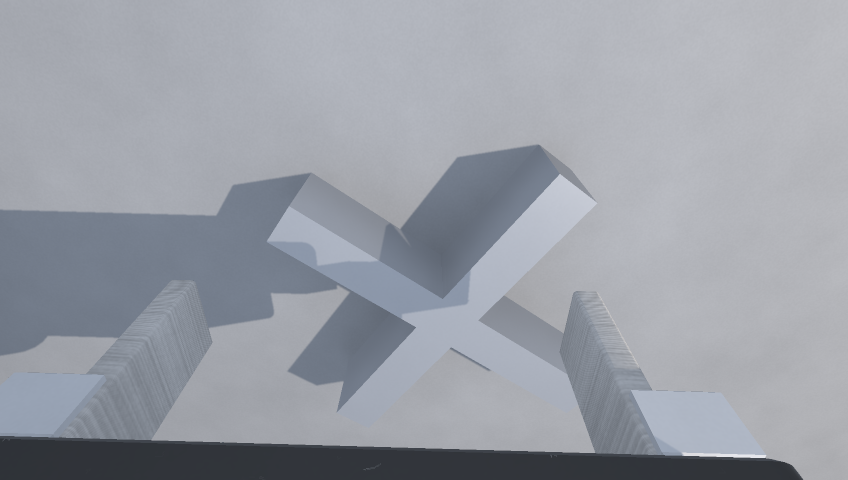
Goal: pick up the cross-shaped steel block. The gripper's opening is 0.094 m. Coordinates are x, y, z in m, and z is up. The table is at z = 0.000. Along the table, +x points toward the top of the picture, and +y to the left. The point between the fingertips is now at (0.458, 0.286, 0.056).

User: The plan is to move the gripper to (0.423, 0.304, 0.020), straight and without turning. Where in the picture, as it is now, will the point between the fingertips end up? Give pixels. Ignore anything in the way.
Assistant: (350, 326)

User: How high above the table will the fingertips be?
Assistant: 0.020 m

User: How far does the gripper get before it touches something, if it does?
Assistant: About 0.041 m

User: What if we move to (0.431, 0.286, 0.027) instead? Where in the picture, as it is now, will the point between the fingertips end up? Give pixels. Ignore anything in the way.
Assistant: (396, 324)

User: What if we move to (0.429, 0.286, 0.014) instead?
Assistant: (399, 305)

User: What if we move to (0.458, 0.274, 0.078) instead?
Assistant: (428, 381)

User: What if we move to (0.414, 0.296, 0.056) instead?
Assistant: (357, 425)

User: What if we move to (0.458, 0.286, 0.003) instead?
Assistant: (398, 223)

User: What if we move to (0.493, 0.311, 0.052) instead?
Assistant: (272, 183)

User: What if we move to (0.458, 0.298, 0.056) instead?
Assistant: (339, 314)
